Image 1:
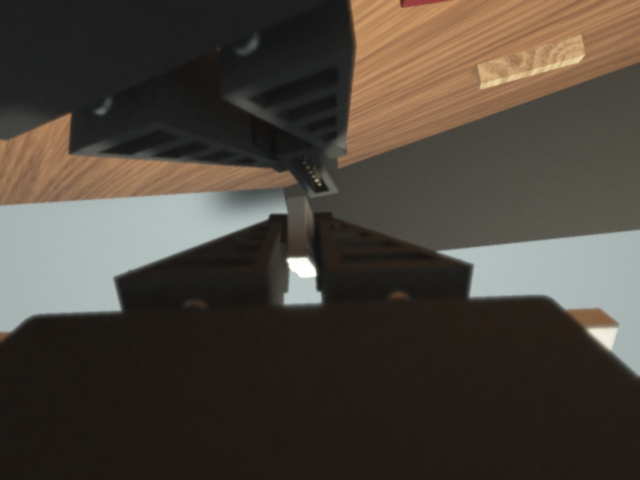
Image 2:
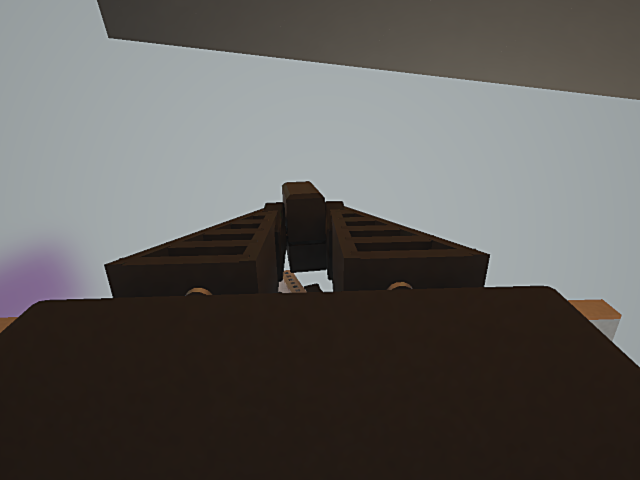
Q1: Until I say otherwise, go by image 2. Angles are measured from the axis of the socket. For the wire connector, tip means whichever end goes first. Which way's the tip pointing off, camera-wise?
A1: Toward the camera.

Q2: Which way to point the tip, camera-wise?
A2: Away from the camera.

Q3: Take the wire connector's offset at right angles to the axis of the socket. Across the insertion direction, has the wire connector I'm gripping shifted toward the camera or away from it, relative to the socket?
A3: It has shifted away from the camera.

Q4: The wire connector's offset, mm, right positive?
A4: -4 mm

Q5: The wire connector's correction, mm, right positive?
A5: 4 mm

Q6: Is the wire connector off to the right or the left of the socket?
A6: It's off to the left.

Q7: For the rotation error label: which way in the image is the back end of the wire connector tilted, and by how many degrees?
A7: Left, 3°

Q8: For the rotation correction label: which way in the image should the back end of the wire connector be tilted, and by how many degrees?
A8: Right, 3°
